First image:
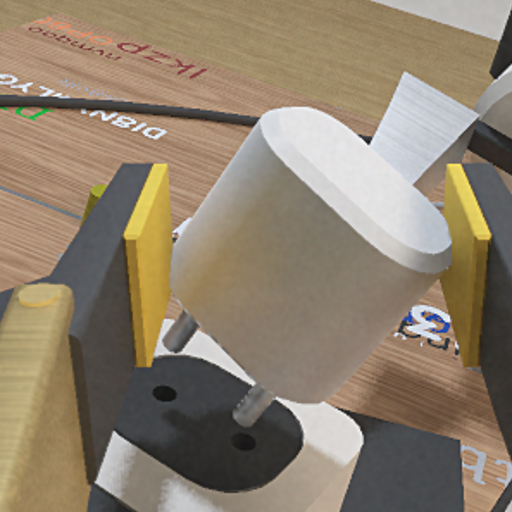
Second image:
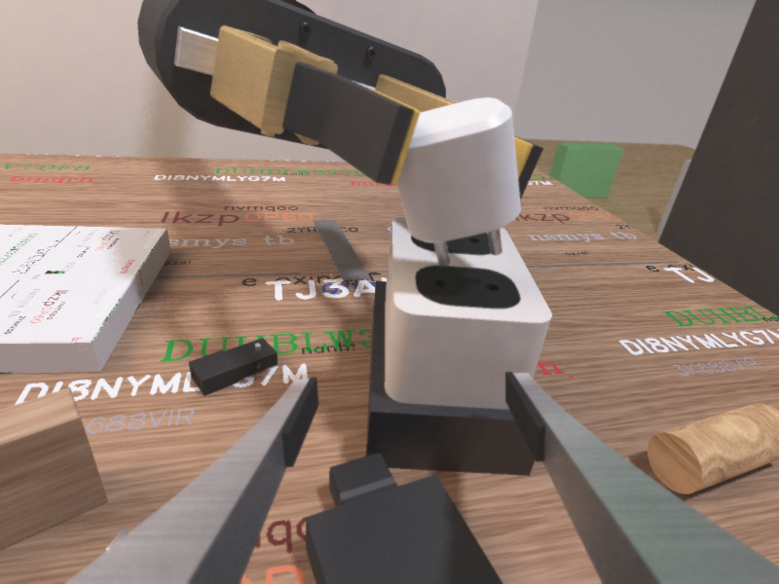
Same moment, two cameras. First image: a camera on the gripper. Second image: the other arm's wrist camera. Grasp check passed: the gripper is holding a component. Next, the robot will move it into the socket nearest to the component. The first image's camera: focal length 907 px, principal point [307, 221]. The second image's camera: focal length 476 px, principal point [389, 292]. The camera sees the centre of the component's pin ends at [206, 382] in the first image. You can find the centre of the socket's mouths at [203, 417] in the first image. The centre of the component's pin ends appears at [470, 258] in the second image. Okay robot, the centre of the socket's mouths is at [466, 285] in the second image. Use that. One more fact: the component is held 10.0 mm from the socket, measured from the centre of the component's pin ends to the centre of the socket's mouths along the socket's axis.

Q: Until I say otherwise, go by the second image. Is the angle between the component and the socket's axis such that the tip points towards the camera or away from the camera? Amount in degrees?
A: away, 11 degrees
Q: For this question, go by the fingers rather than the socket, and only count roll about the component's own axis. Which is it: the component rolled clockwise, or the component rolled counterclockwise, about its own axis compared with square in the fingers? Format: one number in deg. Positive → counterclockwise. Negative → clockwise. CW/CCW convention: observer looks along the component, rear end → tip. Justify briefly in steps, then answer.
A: Across its tip, its midline runs from [439, 265] to [502, 251]
Square in the fingers, that would run from [445, 273] to [494, 243]
So it's rolled about 32° clockwise
Final answer: -32
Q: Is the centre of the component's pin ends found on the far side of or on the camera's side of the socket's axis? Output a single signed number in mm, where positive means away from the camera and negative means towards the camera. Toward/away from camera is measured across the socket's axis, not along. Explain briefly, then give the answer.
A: The second image: tip at [470, 258], socket at [466, 285]
The first image: tip at [206, 382], socket at [203, 417]
Let g be the gap along the axis, d the offset away from the second image's camera, and s the offset to the right in the second image
s ≈ -0.6 mm
In the second image it looks 9.9 mm out along the axis: 0.88 g + 0.47 d = 9.9
In the first image it looks 6.3 mm out along the axis: 0.77 g - 0.49 d + 0.42 s = 6.3
Solving: g = 10.0 mm, d = 2.3 mm
Final answer: +2.3
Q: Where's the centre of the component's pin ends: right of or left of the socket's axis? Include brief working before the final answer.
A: Tip at [470, 258], socket at [466, 285]
Gap along the axis ≈ 10.0 mm
Pushed straight in, it lands at [465, 282]
Its miss has a component of 1.7 px left
Scale that way ≈ 2.72 px/mm
Offset = 1.7 / 2.72 = 0.6 mm
Final answer: left
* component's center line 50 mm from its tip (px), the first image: [360, 185]
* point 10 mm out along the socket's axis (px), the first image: [213, 376]
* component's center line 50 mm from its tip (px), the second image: [446, 123]
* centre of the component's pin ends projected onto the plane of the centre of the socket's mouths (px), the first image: [196, 423]
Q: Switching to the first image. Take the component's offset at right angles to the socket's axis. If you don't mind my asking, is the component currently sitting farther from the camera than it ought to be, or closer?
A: closer
